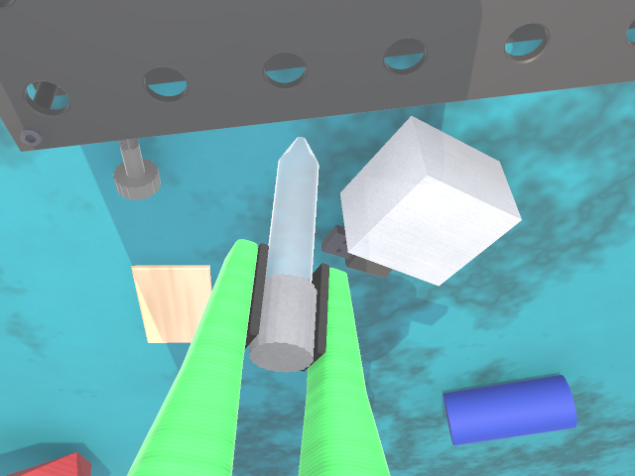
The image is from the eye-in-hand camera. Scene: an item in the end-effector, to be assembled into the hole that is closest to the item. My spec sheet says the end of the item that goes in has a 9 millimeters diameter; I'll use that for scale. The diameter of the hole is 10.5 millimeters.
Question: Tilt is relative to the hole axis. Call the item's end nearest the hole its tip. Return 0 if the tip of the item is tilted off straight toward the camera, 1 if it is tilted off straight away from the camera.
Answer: 0
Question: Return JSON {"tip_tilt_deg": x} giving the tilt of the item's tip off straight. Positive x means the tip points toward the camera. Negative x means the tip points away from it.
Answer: {"tip_tilt_deg": 2}
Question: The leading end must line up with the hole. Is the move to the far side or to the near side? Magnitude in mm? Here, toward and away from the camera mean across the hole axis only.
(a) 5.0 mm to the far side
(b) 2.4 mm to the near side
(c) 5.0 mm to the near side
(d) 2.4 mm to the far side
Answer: b
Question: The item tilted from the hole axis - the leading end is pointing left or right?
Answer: Right
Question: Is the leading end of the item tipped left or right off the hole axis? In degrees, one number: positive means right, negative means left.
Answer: 7
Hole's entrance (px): (285, 72)
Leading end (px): (300, 140)
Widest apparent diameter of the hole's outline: 42 px
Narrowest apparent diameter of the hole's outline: 36 px
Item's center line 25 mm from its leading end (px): (293, 225)
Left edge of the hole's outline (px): (264, 73)
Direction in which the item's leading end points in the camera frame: [0.05, -0.79, 0.62]
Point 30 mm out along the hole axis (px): (290, 153)
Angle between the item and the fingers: 0°
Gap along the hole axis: 23.2 mm
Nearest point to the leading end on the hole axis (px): (289, 132)
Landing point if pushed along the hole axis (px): (295, 79)
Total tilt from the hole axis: 7°
